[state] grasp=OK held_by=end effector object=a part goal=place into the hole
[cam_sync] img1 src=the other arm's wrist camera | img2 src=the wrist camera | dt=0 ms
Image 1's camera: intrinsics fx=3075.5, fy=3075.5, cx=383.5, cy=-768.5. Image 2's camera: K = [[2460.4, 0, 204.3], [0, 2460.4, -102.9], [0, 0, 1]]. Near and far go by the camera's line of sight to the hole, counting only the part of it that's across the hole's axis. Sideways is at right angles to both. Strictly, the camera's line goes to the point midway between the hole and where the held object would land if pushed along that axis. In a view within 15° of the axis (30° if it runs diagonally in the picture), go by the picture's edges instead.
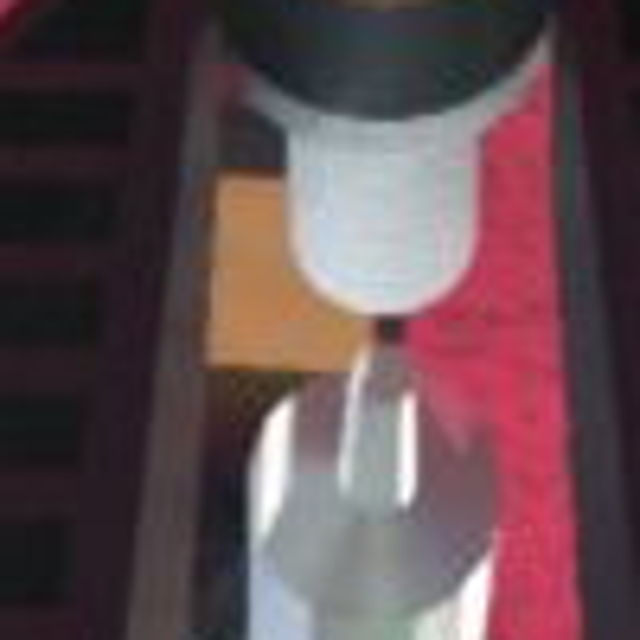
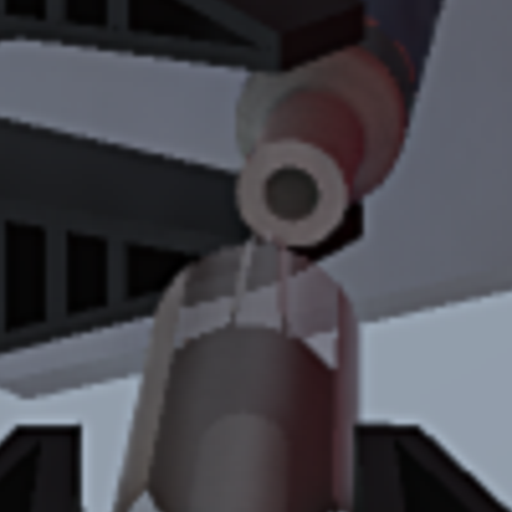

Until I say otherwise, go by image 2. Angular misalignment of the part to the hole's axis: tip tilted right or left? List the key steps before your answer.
Tip at (265, 254)
30 mm back along its center line: (250, 400)
If it were straight, that would be at (211, 388)
The difference has a component of 40.8 px right
At about 13.99 px/mm, that's 40.8 / 13.99 = 2.9 mm
Its back end leans asin(2.9 / 30) = 6° that way, so its tip points left
Answer: left
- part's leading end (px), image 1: (384, 374)
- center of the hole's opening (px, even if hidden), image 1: (383, 226)
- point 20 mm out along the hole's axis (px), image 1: (383, 396)
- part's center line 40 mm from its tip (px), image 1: (368, 593)
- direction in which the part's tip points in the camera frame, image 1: [0.03, -0.65, -0.76]
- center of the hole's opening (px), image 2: (291, 194)
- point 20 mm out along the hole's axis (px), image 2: (261, 265)
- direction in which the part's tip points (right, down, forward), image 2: [0.06, -0.21, 0.98]
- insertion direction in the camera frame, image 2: [0.16, -0.18, 0.97]
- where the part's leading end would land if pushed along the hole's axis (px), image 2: (291, 194)
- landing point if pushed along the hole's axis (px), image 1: (384, 226)
